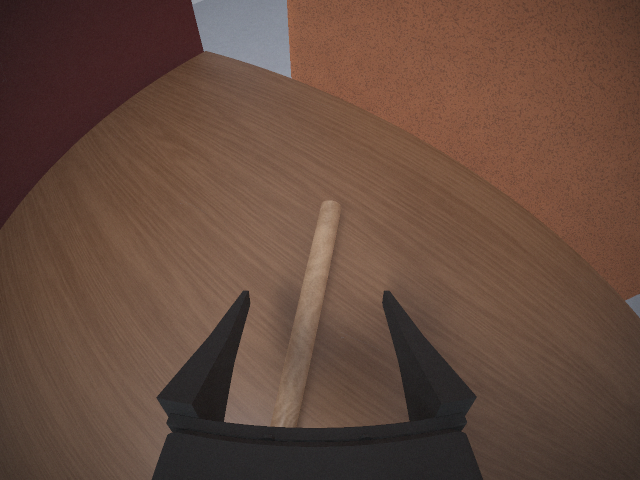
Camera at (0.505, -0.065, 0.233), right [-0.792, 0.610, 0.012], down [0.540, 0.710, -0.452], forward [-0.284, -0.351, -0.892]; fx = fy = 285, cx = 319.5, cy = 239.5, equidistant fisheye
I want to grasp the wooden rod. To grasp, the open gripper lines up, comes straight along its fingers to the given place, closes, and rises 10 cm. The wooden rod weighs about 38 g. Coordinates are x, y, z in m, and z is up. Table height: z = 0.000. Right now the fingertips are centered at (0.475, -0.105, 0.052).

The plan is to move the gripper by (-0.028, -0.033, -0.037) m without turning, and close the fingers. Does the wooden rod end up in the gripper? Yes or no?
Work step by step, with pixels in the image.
Open fingertips: (265, 258) and (371, 258)
Their height above the table: 0.015 m
Way in: clear.
The fingers overlap it by 0.014 m from their tips.
Width at the pads: 0.019 m
Once gripped, the pads press on it about 20° from head-on.
Weight: about 38 g
Center of mass: (306, 321)
The pads can hold that.
Answer: Yes

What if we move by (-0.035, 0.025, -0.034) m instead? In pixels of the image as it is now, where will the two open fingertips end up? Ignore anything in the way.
(314, 307) and (424, 303)

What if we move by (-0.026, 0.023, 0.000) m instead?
(301, 302) and (431, 298)

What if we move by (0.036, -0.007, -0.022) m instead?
(211, 323) and (332, 327)

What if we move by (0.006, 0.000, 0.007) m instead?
(240, 298) and (378, 299)

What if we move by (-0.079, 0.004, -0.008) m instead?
(343, 242) and (452, 242)

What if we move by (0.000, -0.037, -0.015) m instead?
(228, 264) and (345, 264)
